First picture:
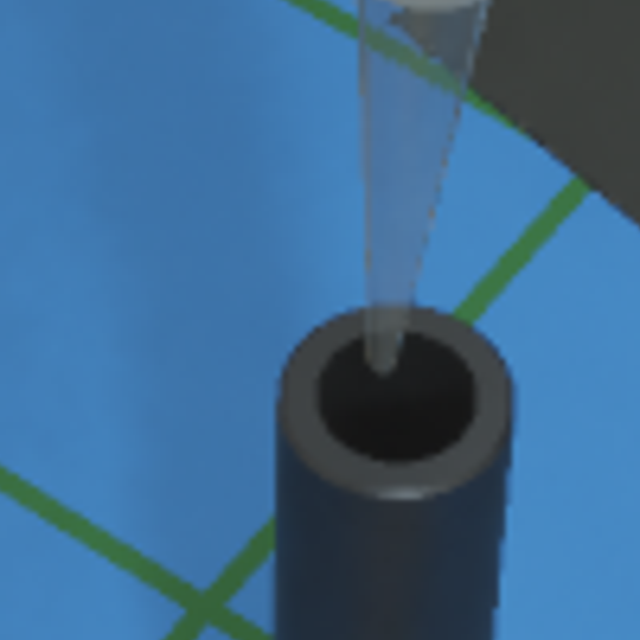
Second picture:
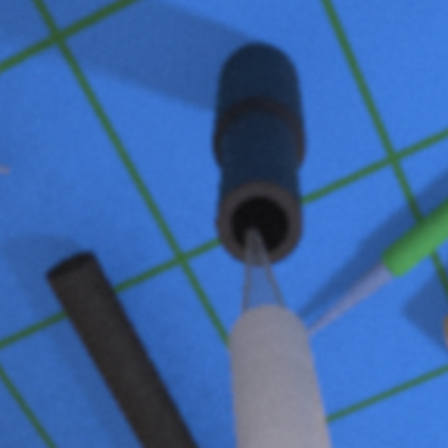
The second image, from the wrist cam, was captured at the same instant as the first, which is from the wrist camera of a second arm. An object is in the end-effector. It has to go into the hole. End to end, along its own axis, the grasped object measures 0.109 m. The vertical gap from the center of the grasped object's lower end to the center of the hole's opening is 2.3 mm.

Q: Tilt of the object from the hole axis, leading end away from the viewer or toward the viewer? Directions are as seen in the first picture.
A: away
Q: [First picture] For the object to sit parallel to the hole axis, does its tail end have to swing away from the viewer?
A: yes
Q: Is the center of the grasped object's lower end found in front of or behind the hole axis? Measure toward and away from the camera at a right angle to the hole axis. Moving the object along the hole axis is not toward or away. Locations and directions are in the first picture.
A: behind
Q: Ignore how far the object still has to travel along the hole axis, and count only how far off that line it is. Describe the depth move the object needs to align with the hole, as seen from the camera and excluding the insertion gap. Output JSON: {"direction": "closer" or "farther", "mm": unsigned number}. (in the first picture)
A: {"direction": "closer", "mm": 0.7}
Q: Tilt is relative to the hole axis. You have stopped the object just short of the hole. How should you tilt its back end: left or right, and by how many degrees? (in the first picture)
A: Left, 2°
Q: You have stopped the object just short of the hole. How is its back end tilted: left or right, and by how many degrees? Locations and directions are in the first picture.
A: Right, 2°
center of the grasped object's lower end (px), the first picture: (382, 363)
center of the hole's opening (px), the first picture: (396, 396)
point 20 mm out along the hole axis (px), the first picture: (408, 195)
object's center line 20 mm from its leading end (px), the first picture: (403, 172)
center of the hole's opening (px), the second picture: (259, 225)
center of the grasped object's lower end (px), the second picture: (252, 233)
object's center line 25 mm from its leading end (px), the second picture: (261, 292)
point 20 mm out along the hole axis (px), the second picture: (259, 271)
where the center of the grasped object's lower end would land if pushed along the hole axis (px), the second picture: (252, 228)
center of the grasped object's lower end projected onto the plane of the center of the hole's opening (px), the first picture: (381, 385)
